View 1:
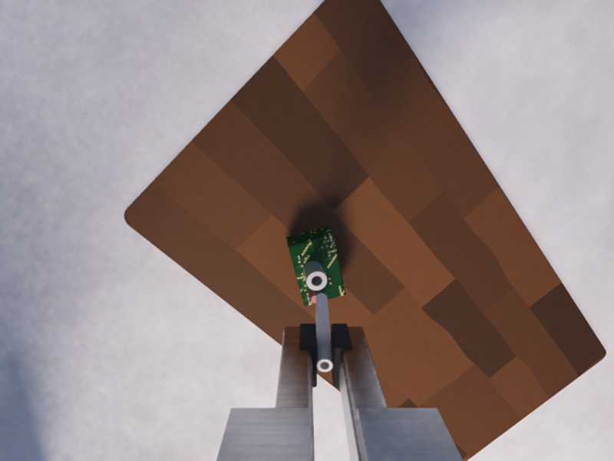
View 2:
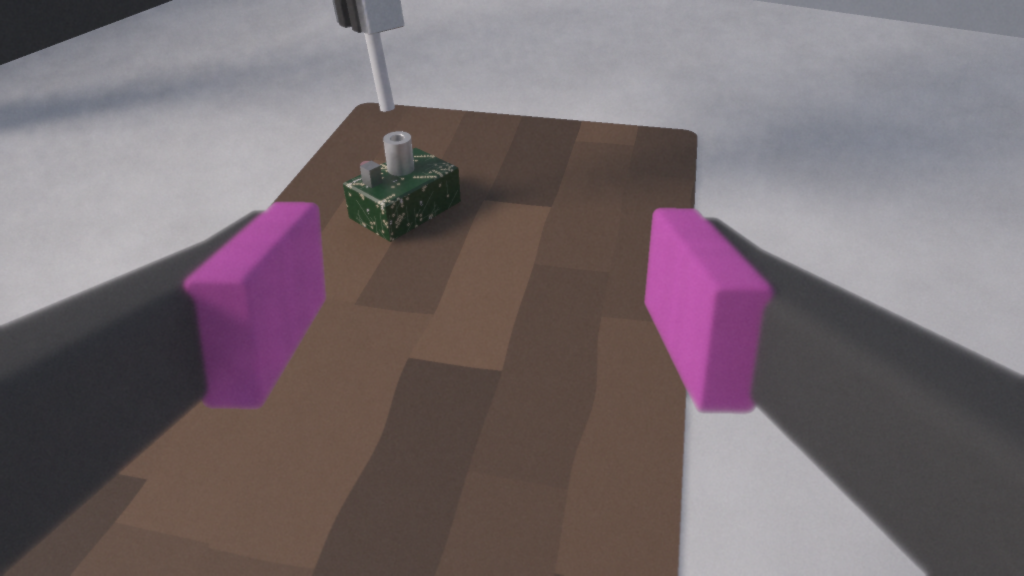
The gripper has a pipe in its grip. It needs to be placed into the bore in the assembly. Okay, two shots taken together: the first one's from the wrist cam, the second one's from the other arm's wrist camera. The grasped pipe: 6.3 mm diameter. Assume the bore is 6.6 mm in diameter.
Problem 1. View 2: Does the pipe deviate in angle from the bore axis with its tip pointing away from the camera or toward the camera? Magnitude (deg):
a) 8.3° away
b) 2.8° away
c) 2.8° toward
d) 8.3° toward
d
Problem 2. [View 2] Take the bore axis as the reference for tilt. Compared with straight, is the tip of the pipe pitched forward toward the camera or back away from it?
The tip is pitched forward toward the camera.
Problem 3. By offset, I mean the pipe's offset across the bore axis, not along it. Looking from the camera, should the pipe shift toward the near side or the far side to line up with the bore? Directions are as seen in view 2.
Far side
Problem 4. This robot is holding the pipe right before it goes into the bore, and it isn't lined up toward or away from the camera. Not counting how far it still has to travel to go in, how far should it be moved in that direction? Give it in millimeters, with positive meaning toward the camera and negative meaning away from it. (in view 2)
-1.1 mm
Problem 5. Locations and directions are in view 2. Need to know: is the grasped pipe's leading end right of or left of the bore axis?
left
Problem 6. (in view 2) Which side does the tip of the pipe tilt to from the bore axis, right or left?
right
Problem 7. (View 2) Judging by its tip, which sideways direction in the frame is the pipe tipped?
Right
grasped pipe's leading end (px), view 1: [321, 298]
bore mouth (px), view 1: [316, 281]
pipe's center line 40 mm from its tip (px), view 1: [323, 349]
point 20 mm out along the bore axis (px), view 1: [323, 298]
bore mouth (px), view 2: [397, 137]
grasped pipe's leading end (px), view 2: [387, 108]
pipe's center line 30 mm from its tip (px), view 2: [373, 39]
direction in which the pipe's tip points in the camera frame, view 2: [0.11, 0.85, 0.52]
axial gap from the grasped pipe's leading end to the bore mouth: 1.49 cm
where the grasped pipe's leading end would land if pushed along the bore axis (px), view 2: [391, 139]
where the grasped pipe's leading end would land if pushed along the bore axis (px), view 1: [316, 285]
